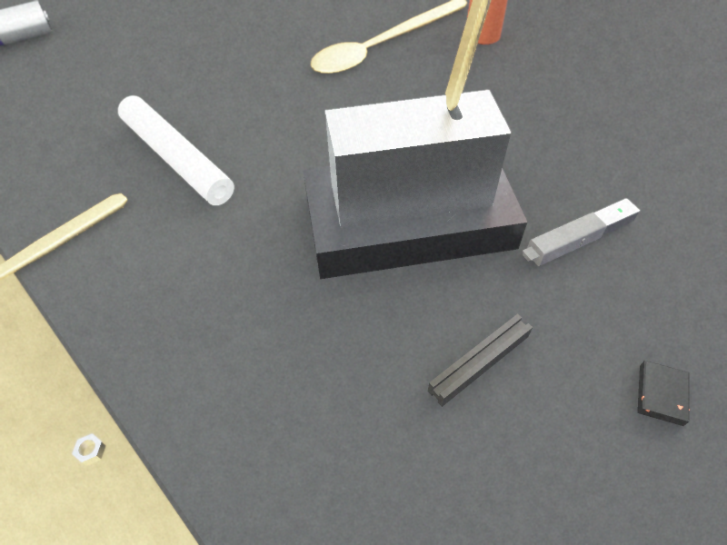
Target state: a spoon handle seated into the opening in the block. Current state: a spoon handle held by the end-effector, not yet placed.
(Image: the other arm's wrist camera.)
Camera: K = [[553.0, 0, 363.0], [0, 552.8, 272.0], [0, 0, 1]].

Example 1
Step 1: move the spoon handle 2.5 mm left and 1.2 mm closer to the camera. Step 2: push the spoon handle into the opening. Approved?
Not yet. That move goes the wrong way. Tilt the spoon handle's back end 8° left and 5° closer to the camera, pivoting on its leading end. Move the spoon handle 2.5 mm right and 1.2 mm closer to the camera. Then guide it straight in.
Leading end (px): (449, 106)
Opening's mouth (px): (454, 111)
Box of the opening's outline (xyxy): [446, 103, 462, 120]
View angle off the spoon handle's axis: 59°
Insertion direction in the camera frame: [0.02, 0.59, 0.81]
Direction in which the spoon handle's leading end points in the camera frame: [-0.15, 0.64, 0.76]
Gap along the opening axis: 1.5 mm
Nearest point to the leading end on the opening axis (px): (455, 108)
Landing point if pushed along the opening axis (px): (449, 109)
